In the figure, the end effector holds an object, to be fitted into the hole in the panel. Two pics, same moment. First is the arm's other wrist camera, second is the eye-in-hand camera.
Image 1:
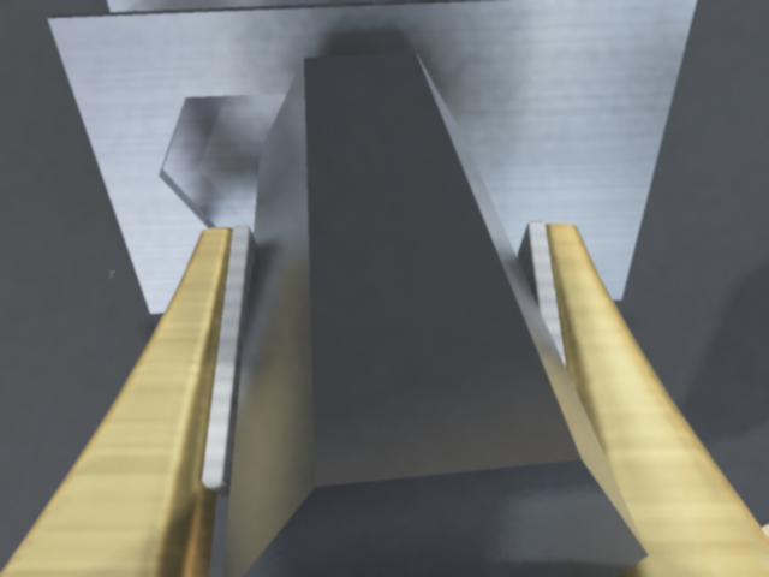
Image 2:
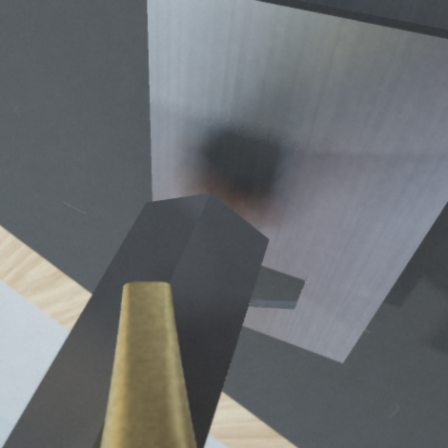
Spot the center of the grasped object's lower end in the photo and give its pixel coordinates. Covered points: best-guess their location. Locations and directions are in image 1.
(363, 143)
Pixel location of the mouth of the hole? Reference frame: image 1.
(248, 172)
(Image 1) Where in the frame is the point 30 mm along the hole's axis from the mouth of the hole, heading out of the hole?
(208, 281)
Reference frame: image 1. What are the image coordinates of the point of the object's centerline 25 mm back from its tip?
(381, 247)
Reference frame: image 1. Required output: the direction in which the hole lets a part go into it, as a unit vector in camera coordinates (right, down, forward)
[0.00, -0.61, 0.79]
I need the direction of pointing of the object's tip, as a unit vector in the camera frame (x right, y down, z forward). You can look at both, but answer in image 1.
[-0.11, -0.65, 0.76]
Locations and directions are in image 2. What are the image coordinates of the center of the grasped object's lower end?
(201, 245)
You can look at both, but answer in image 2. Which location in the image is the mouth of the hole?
(247, 274)
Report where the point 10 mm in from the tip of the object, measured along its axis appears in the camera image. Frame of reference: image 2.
(186, 280)
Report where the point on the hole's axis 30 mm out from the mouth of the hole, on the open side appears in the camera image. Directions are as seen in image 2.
(204, 384)
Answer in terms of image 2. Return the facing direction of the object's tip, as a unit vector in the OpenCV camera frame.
[0.36, -0.66, 0.66]
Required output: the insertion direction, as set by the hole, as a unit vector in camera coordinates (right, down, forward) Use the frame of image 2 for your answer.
[0.41, -0.72, 0.57]
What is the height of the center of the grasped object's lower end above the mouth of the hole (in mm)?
10.4
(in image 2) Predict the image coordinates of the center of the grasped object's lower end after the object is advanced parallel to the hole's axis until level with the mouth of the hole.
(218, 210)
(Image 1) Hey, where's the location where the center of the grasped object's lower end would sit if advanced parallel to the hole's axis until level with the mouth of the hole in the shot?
(365, 115)
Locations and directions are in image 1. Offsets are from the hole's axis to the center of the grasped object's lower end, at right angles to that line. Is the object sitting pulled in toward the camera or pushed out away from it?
Pulled in toward the camera, 15.1 mm.
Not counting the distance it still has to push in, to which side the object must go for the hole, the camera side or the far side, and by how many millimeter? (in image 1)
To the far side, 15.1 mm.
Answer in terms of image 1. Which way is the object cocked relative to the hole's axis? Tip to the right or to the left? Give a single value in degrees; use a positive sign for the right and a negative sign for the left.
-6.7
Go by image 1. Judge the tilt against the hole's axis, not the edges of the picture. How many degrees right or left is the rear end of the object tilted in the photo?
6.7° right.
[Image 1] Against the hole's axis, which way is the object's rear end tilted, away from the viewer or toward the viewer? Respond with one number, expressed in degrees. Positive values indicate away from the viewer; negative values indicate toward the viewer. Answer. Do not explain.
0.9
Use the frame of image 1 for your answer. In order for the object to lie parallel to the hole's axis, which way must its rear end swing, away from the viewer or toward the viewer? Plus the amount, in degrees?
0.9 deg toward
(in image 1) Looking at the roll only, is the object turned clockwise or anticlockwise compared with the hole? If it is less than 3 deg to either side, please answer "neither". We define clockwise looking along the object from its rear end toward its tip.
neither
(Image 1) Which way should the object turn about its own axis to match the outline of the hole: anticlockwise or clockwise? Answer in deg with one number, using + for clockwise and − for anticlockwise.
-1.3
